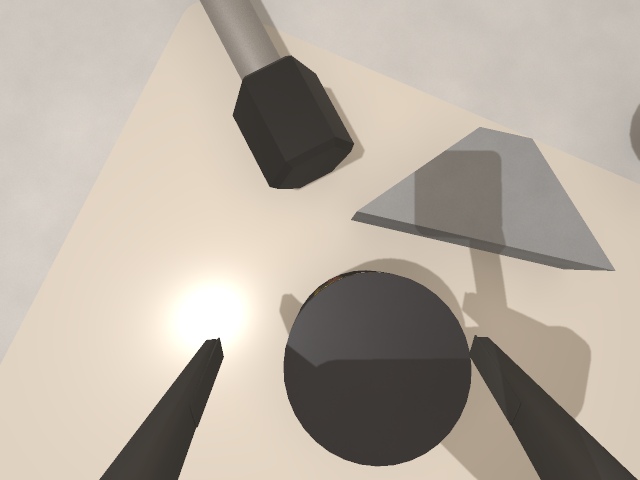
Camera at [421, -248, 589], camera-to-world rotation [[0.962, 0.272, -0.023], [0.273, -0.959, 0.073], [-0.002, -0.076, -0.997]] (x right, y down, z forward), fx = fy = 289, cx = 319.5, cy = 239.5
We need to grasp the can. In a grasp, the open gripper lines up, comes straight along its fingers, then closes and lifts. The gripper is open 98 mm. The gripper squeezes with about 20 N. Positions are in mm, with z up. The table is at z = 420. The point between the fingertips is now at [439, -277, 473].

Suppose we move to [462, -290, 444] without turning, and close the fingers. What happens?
It's held firmly, and lifts cleanly.

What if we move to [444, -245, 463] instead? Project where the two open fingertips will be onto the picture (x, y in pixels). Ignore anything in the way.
[260, 271] and [486, 269]

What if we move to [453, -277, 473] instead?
[254, 356] and [504, 354]
